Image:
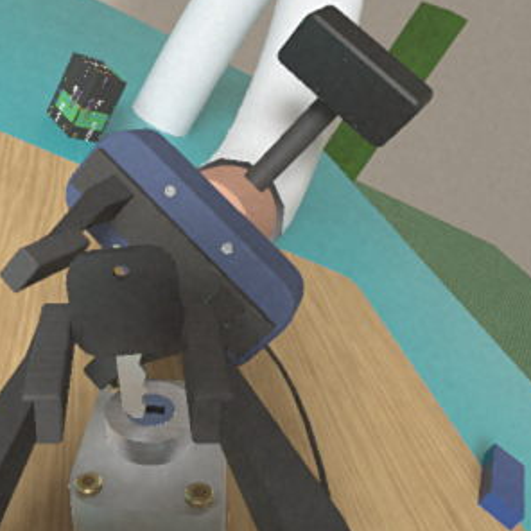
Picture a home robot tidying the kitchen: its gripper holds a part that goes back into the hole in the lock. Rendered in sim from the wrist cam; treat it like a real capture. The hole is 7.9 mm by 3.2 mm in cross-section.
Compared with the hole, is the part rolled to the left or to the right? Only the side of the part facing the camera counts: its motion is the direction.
right
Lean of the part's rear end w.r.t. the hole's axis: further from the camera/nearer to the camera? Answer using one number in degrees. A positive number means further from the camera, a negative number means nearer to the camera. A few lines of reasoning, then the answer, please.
Tip at (138, 414)
30 mm back along its center line: (125, 309)
If it were straight, that would be at (133, 314)
The difference has a component of 5.5 px further from the camera
At about 2.07 px/mm, that's 5.5 / 2.07 = 2.7 mm
Its rear end leans asin(2.7 / 30) = 5° that way, so its tip points nearer to the camera
=> 5
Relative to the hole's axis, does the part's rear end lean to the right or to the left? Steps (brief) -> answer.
Tip at (138, 414)
30 mm back along its center line: (125, 309)
If it were straight, that would be at (133, 314)
The difference has a component of 7.2 px to the left
At about 4.03 px/mm, that's 7.2 / 4.03 = 1.8 mm
Its rear end leans asin(1.8 / 30) = 3° that way, so its tip points to the right
=> left
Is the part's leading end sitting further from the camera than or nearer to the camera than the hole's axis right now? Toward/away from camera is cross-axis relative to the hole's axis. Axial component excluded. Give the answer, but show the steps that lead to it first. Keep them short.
Tip at (138, 414), hole at (150, 409)
Gap along the axis ≈ 2.7 mm
Pushed straight in, it lands at (138, 423)
Its miss has a component of 13.2 px nearer to the camera
Scale that way ≈ 2.52 px/mm
Offset = 13.2 / 2.52 = 5.2 mm
=> nearer
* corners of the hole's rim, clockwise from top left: (137, 404), (165, 406), (164, 414), (135, 412)
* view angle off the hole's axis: 51°
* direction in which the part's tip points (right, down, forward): [0.11, 0.96, 0.24]
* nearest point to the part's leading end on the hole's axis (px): (150, 401)
